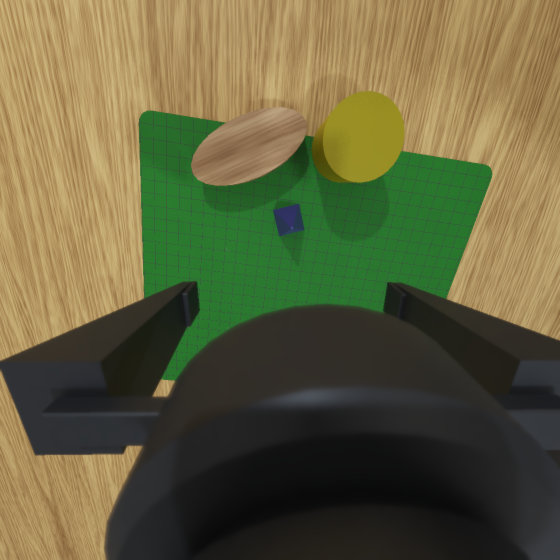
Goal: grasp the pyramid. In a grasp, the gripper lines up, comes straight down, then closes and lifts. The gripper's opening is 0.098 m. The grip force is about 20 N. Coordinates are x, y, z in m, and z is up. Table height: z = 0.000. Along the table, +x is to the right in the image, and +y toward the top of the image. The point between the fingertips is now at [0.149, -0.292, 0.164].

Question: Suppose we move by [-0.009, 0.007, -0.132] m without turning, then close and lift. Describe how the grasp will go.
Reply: It's held firmly, and lifts cleanly.

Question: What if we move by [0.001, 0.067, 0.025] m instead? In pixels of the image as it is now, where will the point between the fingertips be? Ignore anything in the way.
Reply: [301, 151]

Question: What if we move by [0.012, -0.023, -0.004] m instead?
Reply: [312, 329]

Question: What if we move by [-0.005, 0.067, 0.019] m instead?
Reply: [284, 151]

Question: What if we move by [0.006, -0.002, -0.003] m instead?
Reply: [302, 297]

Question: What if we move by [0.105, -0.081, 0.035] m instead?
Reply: [498, 466]

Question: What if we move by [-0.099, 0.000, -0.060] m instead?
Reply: [151, 264]

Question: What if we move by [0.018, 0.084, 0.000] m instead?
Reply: [338, 113]

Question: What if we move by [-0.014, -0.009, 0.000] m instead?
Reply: [265, 311]
